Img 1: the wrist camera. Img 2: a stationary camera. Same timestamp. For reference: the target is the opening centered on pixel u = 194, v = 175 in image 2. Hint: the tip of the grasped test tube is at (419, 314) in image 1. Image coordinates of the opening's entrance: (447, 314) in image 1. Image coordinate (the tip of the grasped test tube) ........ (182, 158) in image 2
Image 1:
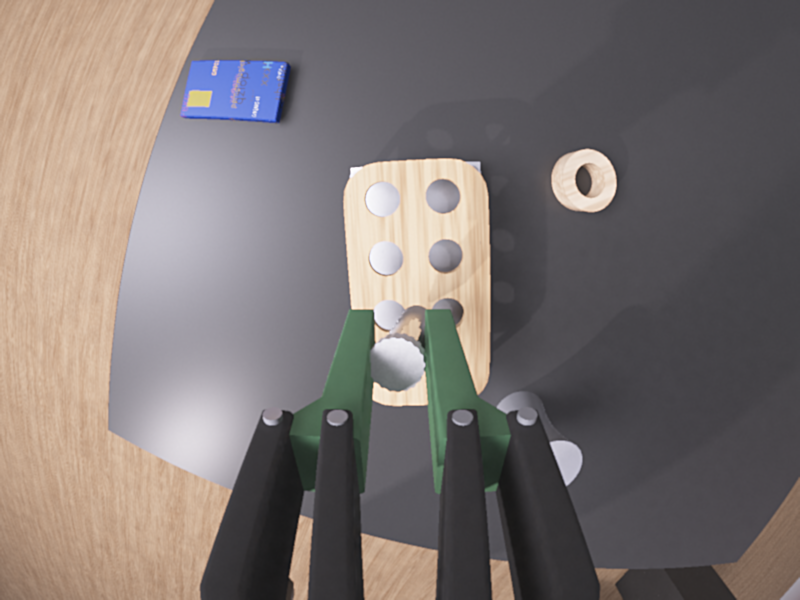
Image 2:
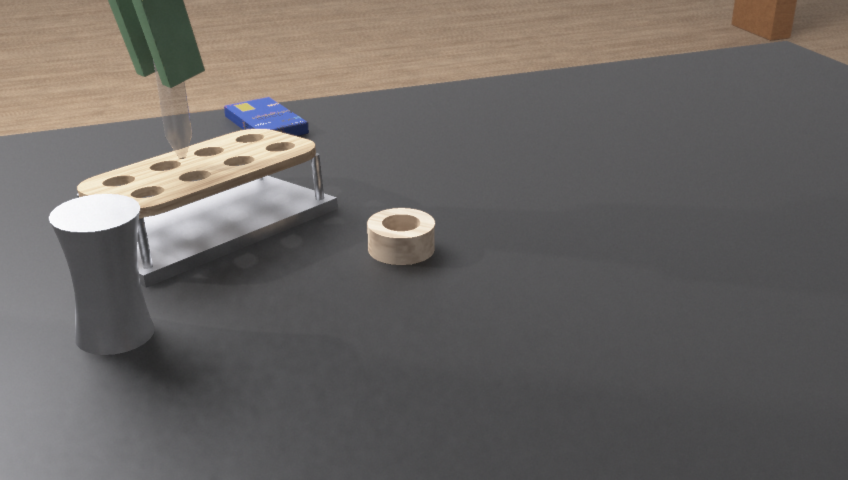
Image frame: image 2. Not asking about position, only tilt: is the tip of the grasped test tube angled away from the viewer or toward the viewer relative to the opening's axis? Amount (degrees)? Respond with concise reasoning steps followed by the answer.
Tip at (182, 158)
30 mm back along its center line: (173, 101)
If it were straight, that would be at (172, 103)
The difference has a component of 1.4 px away from the viewer
At about 0.49 px/mm, that's 1.4 / 0.49 = 2.9 mm
Its back end leans asin(2.9 / 30) = 6° that way, so its tip points toward the viewer
Answer: toward, 6°

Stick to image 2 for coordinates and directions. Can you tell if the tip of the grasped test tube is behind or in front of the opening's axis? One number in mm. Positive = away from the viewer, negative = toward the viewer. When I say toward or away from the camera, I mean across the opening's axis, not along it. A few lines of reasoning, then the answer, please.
Image 2: tip at (182, 158), opening at (194, 175)
Image 1: tip at (419, 314), opening at (447, 314)
Let g be the gap along the axis, d the offset away from image 2's camera, and s the offset to the right in image 2
s ≈ -4.8 mm
In image 2 it looks 10.0 mm out along the axis: 0.95 g + 0.32 d = 10.0
In image 1 it looks -13.0 mm across the axis (right is positive): -0.78 d + 0.62 s = -13.0
Solving: g = 6.2 mm, d = 12.9 mm
Answer: +12.9
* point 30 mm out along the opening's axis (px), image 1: (451, 334)
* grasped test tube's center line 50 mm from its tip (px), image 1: (405, 345)
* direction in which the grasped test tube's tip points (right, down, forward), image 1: [0.15, -0.18, 0.97]
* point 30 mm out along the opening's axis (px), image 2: (185, 120)
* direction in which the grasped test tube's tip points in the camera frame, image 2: [0.07, 0.95, 0.31]
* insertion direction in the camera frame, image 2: [0.06, 0.91, 0.40]
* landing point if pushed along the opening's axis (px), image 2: (184, 169)
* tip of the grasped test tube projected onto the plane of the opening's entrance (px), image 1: (419, 310)
